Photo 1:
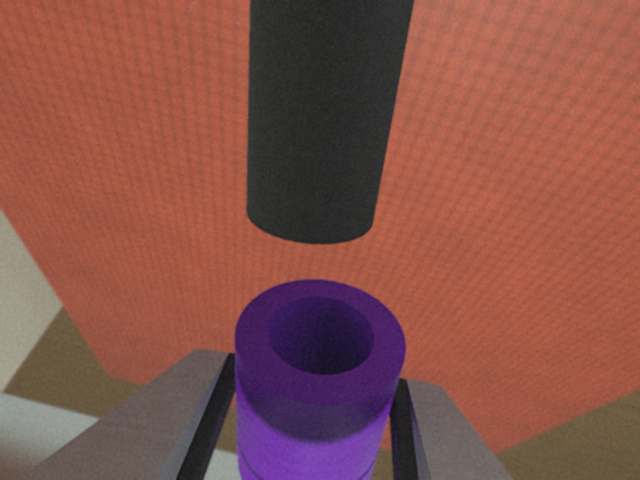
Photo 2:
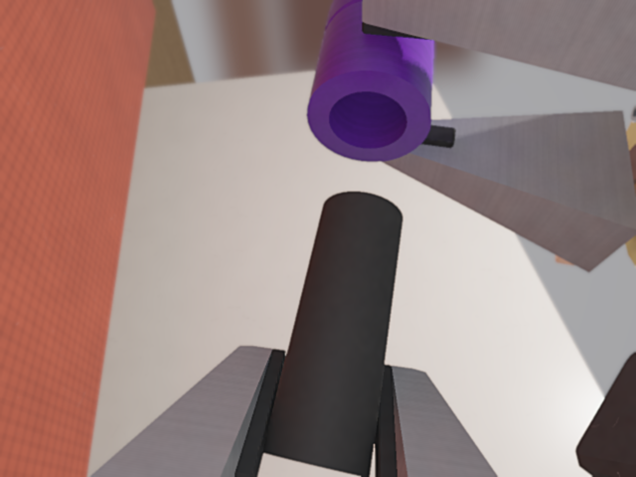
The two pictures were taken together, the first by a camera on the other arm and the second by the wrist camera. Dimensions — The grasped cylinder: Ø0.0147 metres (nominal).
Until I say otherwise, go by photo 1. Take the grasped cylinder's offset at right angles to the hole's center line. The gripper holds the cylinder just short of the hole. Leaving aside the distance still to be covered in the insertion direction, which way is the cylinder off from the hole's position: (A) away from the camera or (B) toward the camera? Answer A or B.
B
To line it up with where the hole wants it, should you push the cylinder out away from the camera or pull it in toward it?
Push out
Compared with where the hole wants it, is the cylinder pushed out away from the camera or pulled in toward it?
Pulled in
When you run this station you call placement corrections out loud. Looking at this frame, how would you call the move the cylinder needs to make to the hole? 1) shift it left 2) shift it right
2
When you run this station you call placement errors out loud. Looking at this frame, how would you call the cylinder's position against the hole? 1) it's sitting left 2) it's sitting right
1
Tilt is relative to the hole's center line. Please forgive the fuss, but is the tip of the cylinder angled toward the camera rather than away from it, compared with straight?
Yes
